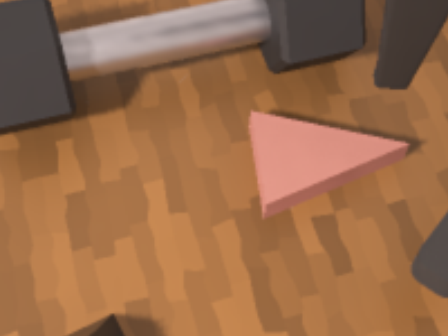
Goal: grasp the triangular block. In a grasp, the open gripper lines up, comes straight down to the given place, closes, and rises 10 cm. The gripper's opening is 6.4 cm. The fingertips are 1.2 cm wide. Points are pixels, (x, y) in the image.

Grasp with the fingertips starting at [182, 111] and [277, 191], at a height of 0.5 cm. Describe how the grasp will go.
A finger hits the triangular block on the way in.
